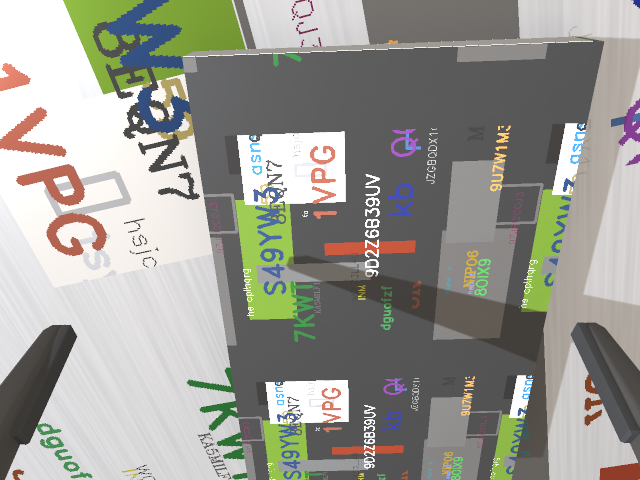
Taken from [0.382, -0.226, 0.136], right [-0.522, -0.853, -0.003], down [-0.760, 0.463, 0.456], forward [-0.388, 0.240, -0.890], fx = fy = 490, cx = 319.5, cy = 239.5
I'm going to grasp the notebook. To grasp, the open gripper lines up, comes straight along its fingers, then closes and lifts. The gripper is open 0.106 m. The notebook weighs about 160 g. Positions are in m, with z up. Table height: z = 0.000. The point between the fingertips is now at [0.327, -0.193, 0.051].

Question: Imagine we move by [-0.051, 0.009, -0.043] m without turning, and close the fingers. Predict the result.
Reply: It's held firmly, and lifts cleanly.
